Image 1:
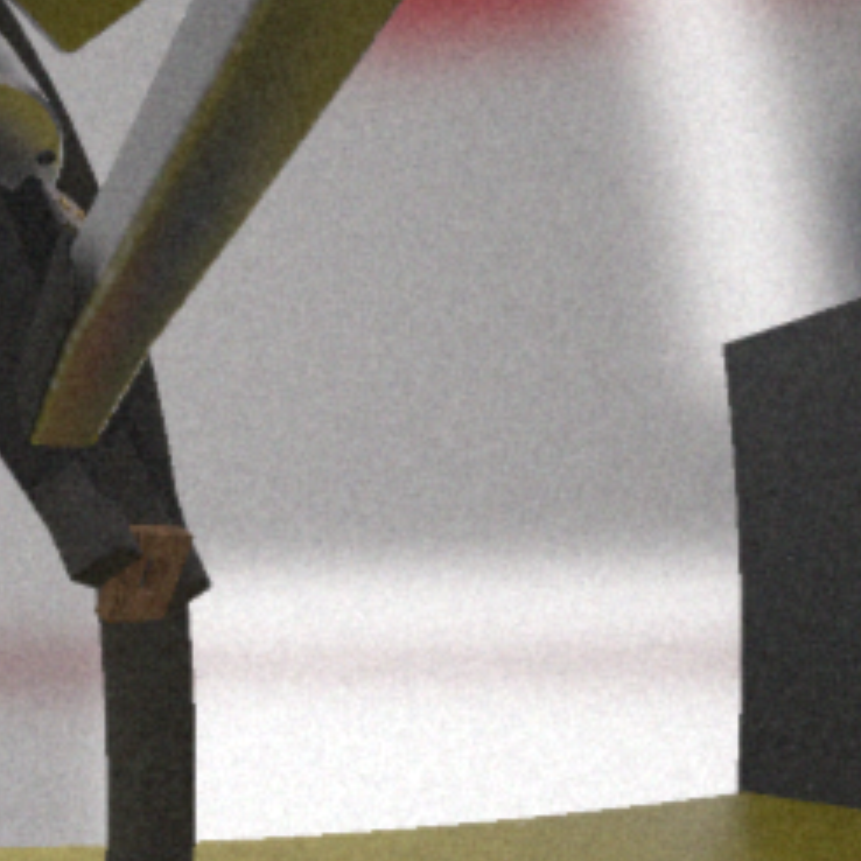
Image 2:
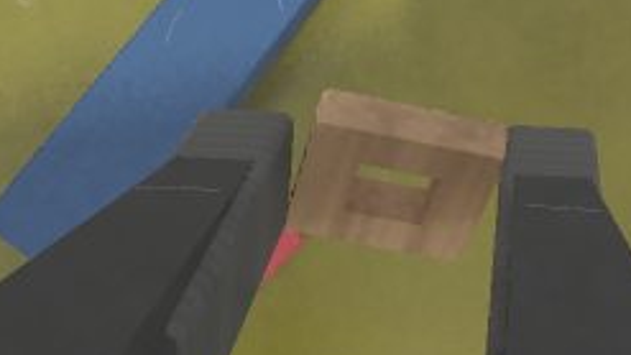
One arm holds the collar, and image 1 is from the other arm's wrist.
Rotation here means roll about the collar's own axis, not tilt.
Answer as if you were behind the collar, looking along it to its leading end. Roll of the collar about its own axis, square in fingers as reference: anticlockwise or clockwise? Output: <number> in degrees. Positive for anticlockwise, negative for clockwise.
-12.7
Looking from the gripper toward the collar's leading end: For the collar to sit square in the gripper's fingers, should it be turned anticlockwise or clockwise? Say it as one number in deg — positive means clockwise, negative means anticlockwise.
-12.7
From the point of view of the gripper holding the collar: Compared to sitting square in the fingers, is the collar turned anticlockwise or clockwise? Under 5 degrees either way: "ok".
Clockwise
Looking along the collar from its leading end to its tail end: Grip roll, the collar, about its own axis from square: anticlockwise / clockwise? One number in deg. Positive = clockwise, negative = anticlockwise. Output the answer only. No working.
-12.7
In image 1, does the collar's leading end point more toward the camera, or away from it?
Toward
